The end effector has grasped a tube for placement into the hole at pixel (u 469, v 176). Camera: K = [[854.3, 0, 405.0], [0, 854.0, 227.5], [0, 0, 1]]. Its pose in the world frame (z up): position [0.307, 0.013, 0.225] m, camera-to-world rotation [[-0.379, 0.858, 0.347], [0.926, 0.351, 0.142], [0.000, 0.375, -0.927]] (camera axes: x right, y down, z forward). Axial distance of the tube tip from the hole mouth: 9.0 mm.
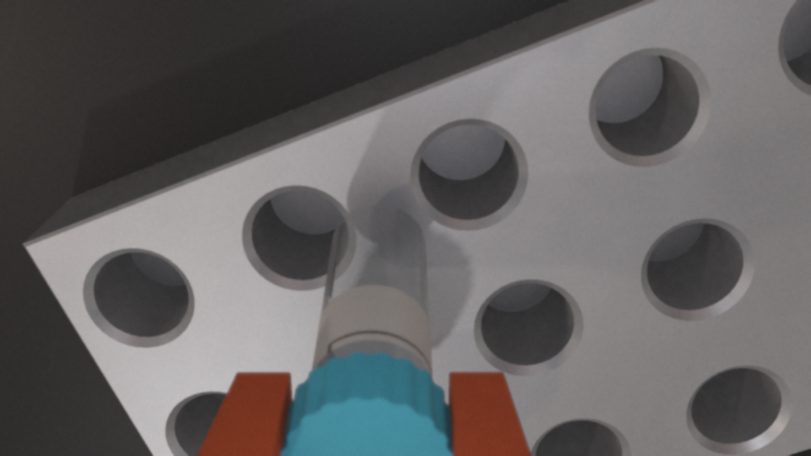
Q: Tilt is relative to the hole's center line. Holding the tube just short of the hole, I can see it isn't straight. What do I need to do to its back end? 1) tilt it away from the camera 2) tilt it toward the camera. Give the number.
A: 2
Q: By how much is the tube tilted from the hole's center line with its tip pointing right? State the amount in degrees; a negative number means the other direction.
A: 0
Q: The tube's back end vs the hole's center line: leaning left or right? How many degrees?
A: 0°
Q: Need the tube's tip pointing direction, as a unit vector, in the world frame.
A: [-0.09, -0.04, -1.00]
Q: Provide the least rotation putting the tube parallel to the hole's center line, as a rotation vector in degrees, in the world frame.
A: [2, -5, 0]
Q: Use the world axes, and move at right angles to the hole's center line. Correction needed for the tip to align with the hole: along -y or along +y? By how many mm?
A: +y, 14.4 mm
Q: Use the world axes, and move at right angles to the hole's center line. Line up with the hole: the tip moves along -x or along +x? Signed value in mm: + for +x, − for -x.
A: -20.7
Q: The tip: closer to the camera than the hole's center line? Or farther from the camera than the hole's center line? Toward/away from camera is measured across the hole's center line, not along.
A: Farther
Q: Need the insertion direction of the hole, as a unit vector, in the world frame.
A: [0.00, 0.00, -1.00]
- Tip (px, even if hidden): (379, 244)
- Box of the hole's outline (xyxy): [418, 127, 519, 223]
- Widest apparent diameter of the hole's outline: 101 px
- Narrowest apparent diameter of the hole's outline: 95 px
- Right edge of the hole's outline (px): (519, 173)
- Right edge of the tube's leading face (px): (421, 242)
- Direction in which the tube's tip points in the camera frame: [0.00, -0.46, 0.89]
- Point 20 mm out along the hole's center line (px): (475, 205)
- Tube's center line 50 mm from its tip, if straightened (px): (370, 355)
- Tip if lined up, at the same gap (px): (471, 188)
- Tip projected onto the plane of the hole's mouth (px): (380, 230)
